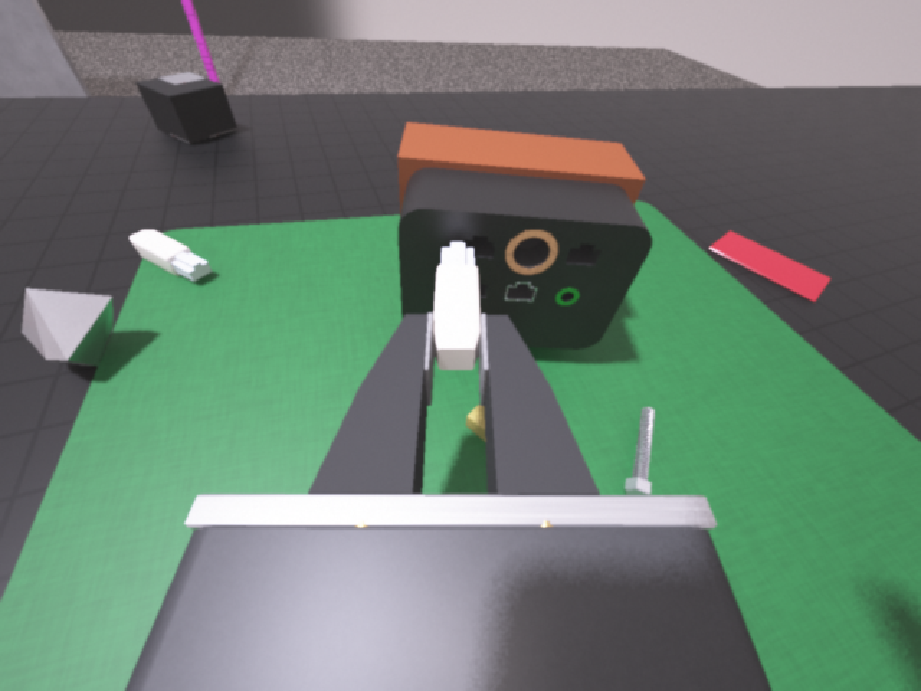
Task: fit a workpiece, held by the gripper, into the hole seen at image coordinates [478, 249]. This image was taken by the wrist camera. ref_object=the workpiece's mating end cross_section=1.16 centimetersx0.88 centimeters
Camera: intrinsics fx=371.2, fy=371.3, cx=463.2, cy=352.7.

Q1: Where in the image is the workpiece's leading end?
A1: (457, 255)

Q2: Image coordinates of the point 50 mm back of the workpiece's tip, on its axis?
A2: (456, 355)

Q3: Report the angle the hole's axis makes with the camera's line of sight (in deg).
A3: 34 deg

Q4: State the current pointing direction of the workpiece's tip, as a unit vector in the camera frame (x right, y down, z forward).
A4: [0.00, -0.76, 0.65]

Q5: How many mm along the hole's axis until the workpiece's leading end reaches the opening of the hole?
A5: 4.2 mm

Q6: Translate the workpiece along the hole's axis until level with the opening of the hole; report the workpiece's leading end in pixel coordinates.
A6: (457, 248)

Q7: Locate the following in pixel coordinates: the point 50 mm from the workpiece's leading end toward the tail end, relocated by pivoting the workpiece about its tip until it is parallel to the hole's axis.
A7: (456, 356)

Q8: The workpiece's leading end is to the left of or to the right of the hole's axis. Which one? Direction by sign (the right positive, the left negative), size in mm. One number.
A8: -8.1

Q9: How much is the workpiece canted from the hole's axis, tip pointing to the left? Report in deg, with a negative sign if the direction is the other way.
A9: 0

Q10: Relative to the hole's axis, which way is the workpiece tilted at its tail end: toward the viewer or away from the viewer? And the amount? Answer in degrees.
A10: 0 deg

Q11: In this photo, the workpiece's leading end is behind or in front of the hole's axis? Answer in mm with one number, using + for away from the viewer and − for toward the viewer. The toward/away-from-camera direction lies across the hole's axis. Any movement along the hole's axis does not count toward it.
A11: -0.5
